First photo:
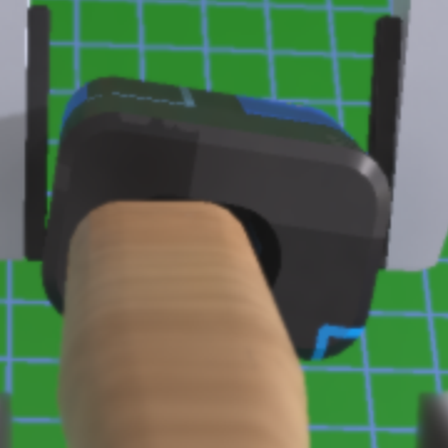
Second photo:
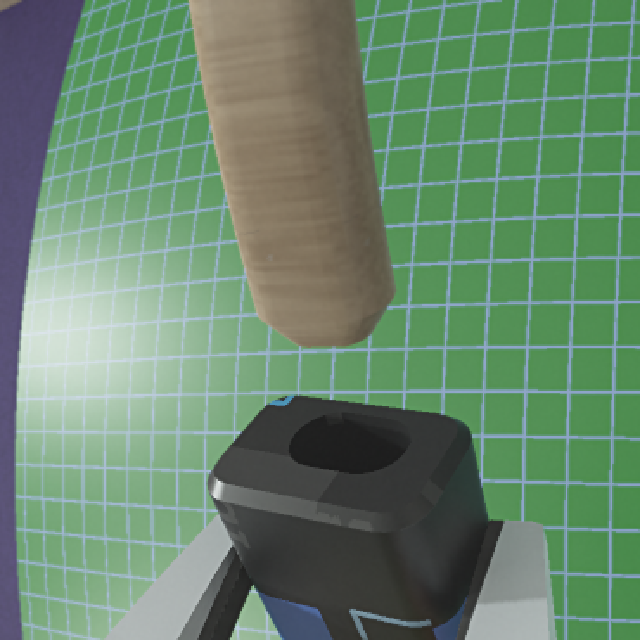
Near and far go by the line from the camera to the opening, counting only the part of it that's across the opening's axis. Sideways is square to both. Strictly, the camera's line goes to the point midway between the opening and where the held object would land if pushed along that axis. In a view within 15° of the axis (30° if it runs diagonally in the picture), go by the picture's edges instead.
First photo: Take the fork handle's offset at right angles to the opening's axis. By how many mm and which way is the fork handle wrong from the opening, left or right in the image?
4.4 mm left

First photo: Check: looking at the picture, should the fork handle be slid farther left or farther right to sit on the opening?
Farther right

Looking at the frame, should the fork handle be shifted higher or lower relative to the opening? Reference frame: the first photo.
Lower

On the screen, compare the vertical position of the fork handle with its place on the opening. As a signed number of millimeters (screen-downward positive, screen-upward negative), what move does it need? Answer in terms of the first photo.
+3.9 mm

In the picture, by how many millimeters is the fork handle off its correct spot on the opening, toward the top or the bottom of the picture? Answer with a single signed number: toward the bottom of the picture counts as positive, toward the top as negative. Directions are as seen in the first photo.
-3.9 mm

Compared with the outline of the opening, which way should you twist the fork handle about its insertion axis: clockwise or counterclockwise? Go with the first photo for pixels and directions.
Twist it clockwise.

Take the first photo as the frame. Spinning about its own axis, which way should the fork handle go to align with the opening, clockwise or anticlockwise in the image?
It should go clockwise.
